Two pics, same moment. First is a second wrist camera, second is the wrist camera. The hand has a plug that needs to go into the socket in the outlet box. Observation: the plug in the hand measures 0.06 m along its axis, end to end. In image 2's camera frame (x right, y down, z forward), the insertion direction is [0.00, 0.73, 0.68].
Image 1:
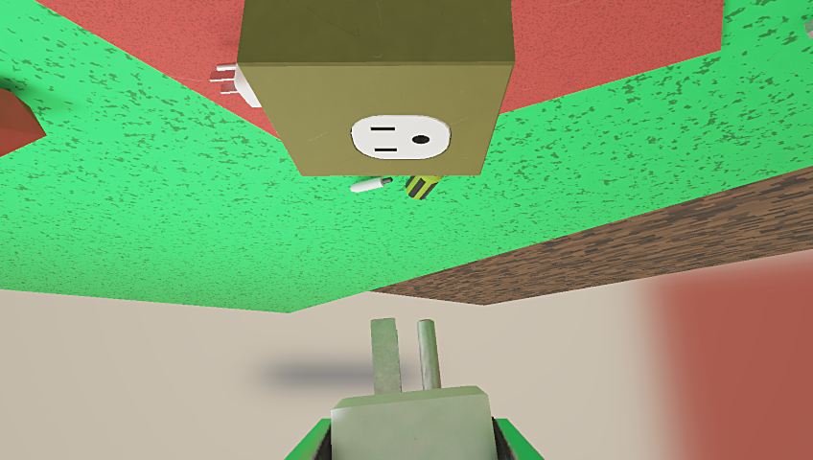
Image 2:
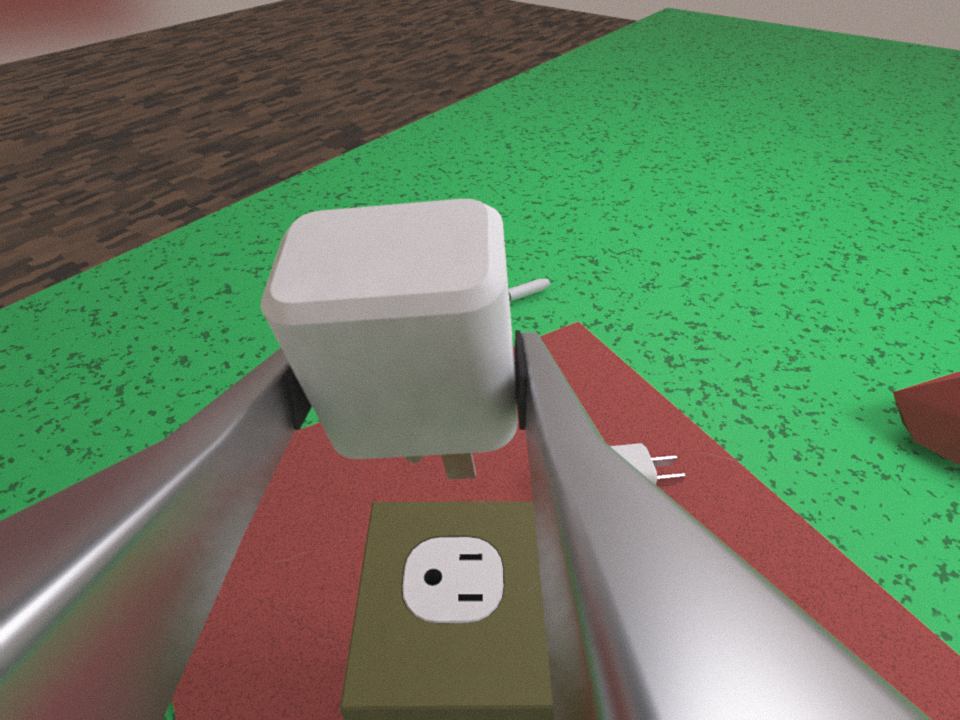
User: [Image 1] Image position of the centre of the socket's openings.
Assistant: (401, 139)

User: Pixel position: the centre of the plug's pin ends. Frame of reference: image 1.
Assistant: (403, 322)

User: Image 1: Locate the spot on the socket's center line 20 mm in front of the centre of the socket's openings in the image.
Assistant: (400, 201)

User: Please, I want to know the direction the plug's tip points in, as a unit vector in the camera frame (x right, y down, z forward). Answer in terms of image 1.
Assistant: [-0.09, -0.91, 0.41]

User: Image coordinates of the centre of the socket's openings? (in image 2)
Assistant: (453, 576)

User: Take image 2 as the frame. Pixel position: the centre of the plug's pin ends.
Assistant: (440, 454)

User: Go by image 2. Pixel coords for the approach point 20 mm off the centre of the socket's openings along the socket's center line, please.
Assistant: (450, 539)

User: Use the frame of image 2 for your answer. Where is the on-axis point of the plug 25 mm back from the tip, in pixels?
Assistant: (422, 387)

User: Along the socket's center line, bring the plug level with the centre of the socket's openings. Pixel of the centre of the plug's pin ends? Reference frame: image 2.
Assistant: (449, 572)

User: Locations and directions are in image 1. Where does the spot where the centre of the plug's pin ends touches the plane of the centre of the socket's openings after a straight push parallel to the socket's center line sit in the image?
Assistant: (404, 142)

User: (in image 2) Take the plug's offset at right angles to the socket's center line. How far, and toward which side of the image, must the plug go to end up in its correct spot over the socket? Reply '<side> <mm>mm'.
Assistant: right 1mm

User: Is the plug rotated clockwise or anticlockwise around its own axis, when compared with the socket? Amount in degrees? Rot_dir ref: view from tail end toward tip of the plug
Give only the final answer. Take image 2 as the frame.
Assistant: 0°

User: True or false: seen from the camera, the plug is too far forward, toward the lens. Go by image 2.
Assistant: False

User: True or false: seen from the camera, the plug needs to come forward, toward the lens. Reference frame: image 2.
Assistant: True

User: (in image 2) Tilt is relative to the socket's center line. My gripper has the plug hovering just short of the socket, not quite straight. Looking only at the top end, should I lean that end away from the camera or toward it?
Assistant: Away from the camera.

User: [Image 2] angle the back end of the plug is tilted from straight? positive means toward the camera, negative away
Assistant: +7°

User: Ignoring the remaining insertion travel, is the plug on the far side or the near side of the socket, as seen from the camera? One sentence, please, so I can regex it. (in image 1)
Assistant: It is on the far side.

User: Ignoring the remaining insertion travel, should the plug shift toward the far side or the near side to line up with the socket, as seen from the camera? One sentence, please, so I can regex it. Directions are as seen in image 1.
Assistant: It should shift toward the near side.
